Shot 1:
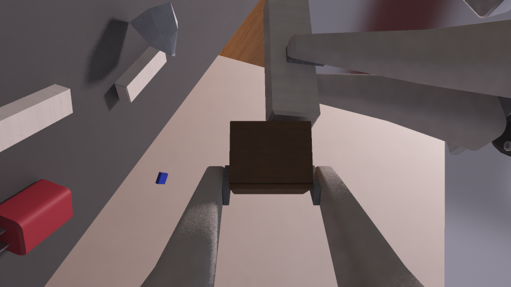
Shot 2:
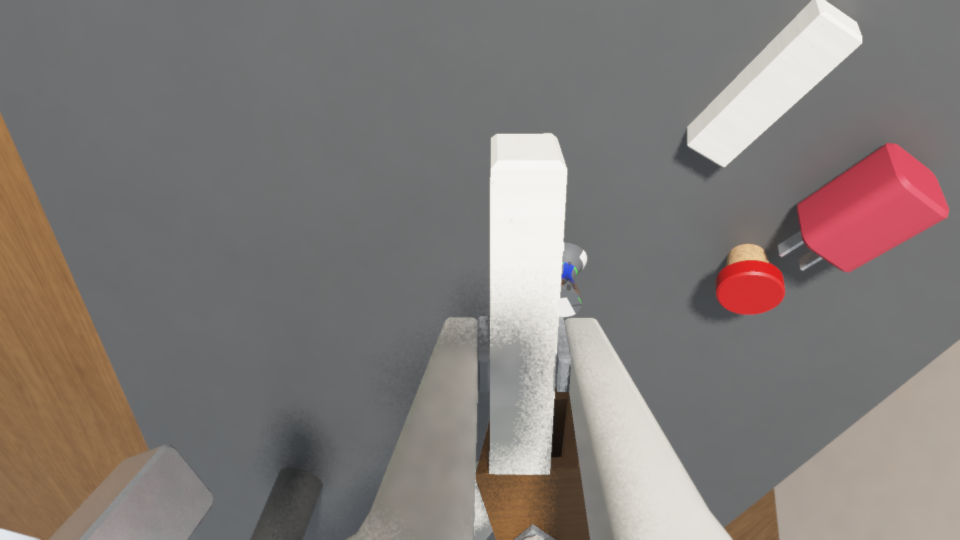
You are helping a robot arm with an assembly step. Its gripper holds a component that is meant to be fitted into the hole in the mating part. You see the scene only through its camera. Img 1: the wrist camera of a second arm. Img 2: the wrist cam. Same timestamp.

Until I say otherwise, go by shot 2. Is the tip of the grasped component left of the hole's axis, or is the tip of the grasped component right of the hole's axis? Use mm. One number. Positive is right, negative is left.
-4.6
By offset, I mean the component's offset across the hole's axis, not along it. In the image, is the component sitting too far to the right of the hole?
No
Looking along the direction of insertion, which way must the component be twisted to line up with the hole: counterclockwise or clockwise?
clockwise
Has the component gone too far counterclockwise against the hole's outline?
Yes
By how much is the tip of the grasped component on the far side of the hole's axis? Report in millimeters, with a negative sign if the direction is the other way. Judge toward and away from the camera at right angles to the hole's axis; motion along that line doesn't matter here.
-8.0
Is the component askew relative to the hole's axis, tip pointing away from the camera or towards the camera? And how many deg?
4.4° away
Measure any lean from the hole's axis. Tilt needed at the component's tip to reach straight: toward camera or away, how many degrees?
Toward, 4.4°
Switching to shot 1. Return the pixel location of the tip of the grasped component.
(292, 122)
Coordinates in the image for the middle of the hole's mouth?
(269, 128)
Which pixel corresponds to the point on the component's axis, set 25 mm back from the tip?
(289, 71)
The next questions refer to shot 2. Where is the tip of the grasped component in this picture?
(518, 447)
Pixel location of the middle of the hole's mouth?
(533, 426)
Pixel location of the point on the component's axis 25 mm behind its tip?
(520, 350)
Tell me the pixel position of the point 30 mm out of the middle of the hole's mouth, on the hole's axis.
(501, 314)
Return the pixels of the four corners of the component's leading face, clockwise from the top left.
(494, 422), (538, 423), (543, 474), (495, 474)
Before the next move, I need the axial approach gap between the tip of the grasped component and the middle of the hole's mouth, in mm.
1.8
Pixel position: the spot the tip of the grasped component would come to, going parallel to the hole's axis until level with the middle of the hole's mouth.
(519, 453)
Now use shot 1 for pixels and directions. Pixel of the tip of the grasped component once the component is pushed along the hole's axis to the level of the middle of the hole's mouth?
(292, 127)
